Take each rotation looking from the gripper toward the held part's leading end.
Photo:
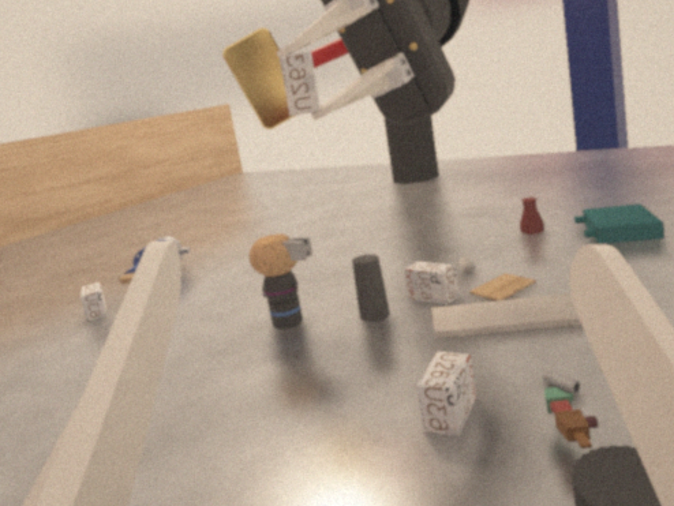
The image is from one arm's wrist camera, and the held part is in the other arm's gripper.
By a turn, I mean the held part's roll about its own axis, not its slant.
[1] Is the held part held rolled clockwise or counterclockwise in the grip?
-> Counterclockwise
